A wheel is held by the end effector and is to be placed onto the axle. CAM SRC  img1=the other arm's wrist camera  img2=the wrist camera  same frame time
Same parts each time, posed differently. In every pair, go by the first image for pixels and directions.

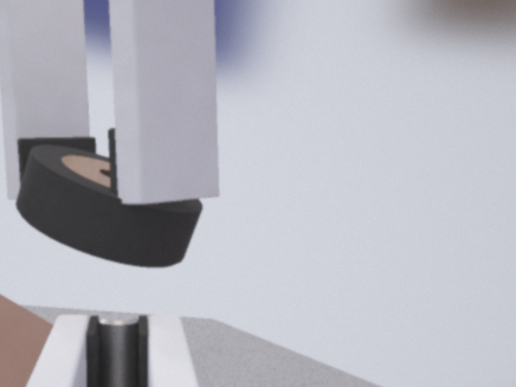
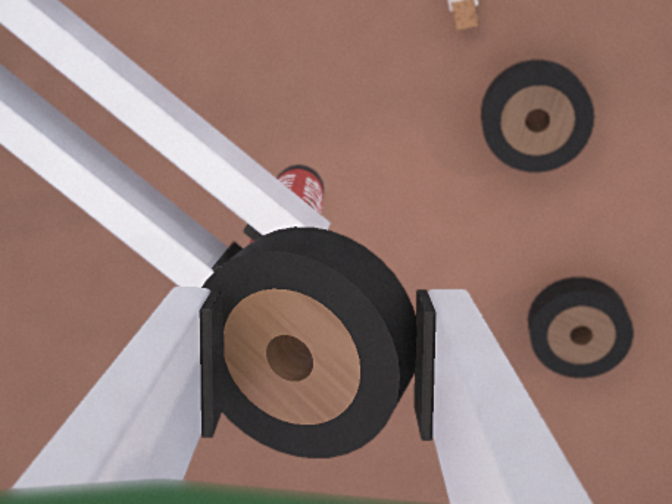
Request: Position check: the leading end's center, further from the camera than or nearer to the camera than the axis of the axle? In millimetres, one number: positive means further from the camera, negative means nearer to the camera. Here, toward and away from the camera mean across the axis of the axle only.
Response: +9

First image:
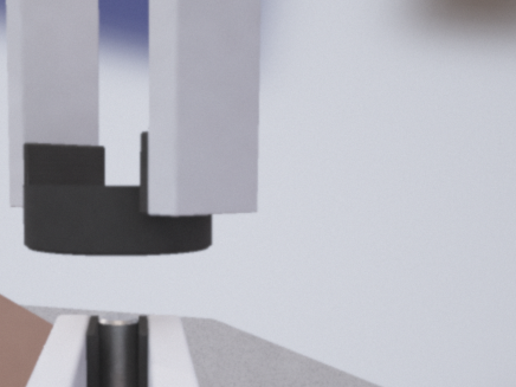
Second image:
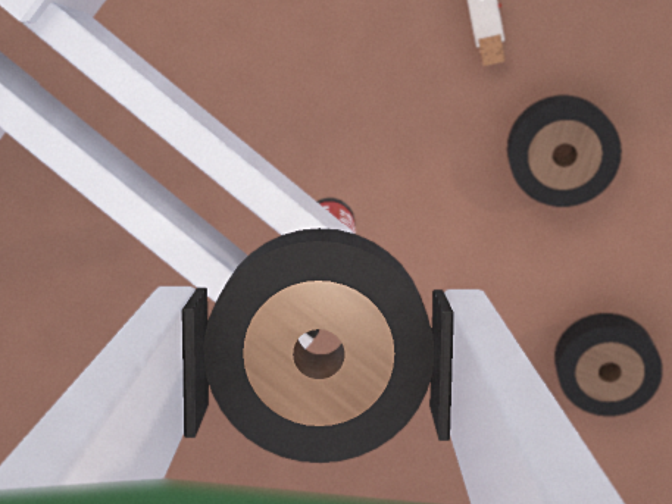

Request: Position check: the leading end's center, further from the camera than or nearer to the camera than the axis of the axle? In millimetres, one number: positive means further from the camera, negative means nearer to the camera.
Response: 0
